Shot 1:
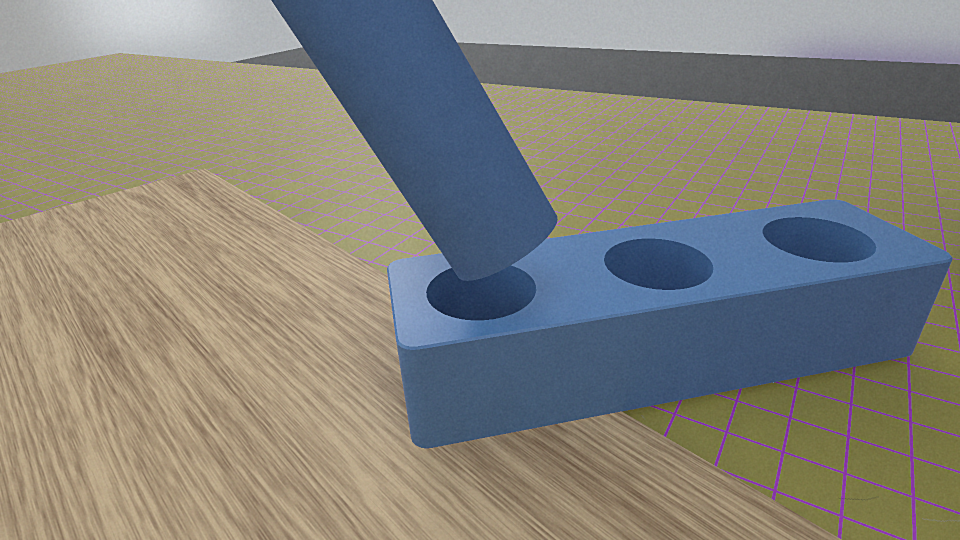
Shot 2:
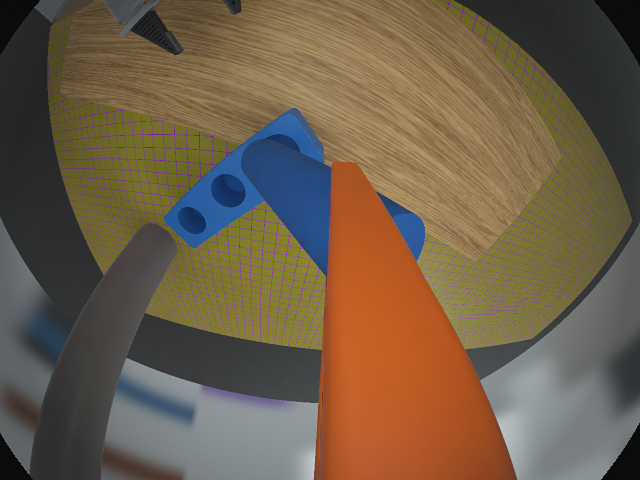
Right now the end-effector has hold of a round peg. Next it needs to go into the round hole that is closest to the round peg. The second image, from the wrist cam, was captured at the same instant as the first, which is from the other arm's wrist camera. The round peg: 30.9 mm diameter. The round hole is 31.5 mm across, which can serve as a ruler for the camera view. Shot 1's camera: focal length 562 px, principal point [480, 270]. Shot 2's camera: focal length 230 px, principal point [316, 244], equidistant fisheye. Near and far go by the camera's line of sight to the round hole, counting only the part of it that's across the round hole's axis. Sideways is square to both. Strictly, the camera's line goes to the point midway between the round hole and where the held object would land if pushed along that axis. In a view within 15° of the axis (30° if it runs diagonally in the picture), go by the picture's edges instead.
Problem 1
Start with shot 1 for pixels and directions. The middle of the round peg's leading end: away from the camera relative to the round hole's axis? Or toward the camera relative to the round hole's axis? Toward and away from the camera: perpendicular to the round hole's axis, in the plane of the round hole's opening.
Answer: Toward
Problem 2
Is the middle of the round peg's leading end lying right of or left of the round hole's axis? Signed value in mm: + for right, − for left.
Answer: 7.4
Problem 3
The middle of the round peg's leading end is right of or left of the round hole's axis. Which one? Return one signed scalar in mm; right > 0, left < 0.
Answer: 7.4
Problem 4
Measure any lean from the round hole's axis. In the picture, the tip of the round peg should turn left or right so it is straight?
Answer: left
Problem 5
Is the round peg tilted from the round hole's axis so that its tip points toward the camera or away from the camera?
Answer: Toward
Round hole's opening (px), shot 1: [481, 288]
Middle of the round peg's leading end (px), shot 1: [506, 244]
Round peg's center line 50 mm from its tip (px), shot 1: [400, 75]
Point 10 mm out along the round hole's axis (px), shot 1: [479, 258]
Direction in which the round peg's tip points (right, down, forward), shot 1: [0.52, 0.79, 0.32]
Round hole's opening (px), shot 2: [278, 154]
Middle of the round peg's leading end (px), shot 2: [263, 160]
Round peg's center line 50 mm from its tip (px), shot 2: [291, 182]
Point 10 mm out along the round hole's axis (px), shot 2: [276, 158]
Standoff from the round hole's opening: 15.7 mm
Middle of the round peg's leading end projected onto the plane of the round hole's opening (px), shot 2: [267, 153]
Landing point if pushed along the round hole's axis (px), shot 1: [507, 294]
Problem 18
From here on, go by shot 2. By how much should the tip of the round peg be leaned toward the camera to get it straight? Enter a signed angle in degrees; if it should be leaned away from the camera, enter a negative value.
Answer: 20°
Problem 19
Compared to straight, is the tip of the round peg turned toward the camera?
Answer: No
